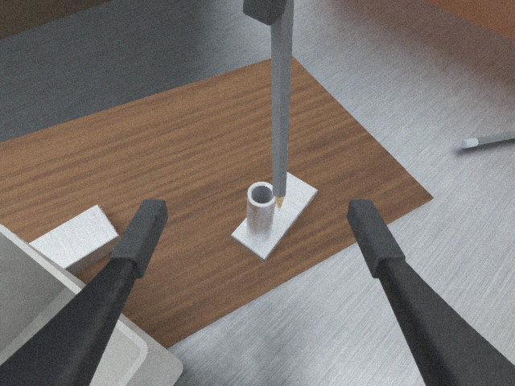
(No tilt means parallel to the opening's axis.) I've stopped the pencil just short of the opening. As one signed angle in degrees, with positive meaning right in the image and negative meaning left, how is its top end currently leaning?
-5°
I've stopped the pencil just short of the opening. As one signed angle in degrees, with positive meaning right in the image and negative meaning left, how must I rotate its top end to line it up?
5°
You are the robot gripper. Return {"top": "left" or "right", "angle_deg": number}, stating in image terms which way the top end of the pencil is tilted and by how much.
{"top": "left", "angle_deg": 5}
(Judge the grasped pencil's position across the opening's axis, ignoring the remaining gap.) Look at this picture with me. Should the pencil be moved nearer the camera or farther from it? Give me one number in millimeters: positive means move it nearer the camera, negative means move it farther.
-10.9 mm
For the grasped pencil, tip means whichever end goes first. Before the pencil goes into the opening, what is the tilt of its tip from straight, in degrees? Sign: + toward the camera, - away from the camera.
+6°
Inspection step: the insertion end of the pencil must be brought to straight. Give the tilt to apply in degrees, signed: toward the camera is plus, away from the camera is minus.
-6°
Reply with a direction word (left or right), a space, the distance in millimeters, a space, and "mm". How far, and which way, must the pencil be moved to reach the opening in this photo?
left 10.7 mm
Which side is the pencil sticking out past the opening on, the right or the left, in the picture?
right
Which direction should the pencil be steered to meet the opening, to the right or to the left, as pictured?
It should be steered to the left.
